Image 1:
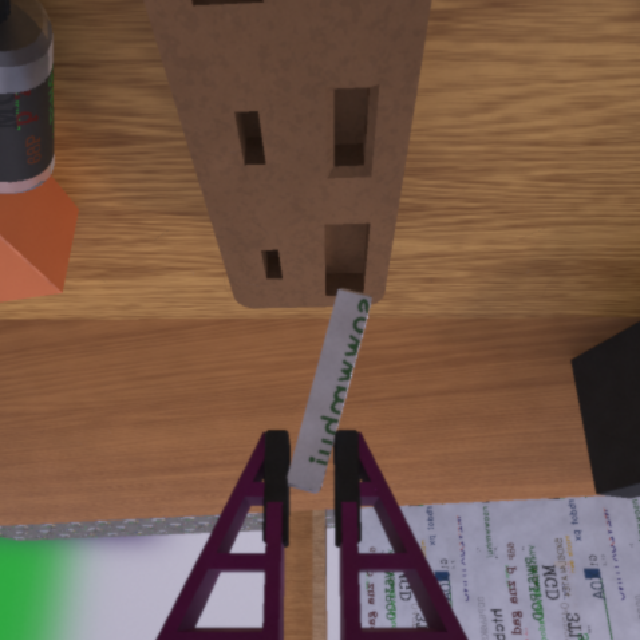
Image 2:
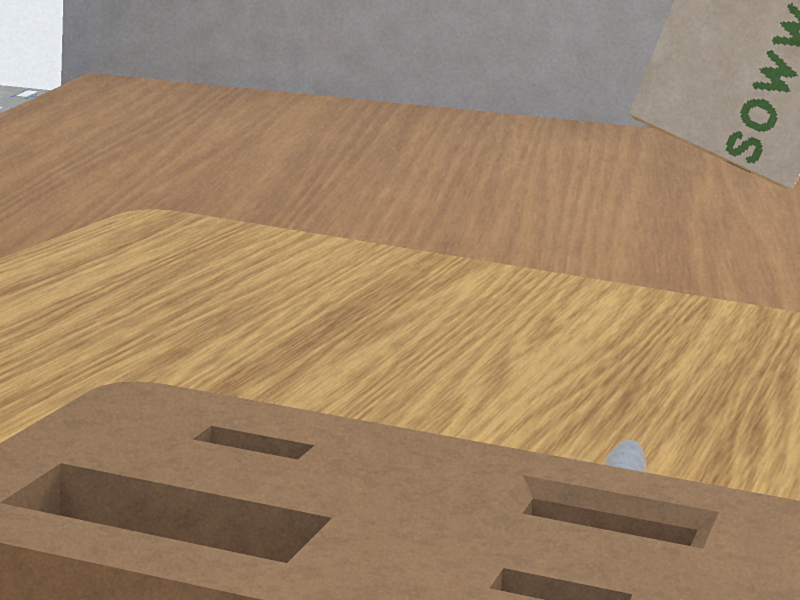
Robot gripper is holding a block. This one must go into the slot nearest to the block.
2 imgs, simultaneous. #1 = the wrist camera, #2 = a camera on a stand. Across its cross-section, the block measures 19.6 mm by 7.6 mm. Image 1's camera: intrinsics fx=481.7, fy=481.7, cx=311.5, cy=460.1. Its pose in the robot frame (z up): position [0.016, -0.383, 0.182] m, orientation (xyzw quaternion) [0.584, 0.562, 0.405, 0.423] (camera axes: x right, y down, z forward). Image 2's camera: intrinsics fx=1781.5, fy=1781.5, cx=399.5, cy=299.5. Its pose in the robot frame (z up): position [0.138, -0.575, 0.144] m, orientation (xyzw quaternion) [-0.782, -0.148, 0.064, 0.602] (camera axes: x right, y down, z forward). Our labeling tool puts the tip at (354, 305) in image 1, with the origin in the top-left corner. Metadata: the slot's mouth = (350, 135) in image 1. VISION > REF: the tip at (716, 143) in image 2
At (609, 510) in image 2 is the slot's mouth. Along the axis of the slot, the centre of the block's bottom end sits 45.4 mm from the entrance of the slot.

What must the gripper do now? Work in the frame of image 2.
Tilt the block's tail end 14° left and 19° farther from the camera, pivoting on its tip. Turn it 2° counterclockwise, as seen from its tail end. Move the block 7 mm left and 1 mm farther from the camera. Then push it straight in.

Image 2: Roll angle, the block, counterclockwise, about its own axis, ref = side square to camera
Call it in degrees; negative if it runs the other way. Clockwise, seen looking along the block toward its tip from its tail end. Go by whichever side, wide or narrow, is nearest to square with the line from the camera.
-4

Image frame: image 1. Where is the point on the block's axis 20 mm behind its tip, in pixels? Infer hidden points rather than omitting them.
(331, 386)

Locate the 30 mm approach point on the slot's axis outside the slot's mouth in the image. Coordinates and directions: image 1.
(353, 230)

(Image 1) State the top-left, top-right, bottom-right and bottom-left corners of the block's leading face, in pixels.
(342, 287), (369, 294), (363, 320), (340, 314)

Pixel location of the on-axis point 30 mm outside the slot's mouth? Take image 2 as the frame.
(637, 267)

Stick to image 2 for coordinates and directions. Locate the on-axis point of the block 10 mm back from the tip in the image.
(749, 66)

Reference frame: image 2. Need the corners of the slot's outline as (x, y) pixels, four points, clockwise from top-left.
(534, 483), (699, 514), (688, 539), (517, 506)

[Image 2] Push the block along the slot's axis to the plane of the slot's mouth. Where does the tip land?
(667, 521)

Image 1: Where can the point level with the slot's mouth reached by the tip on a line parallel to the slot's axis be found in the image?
(349, 161)
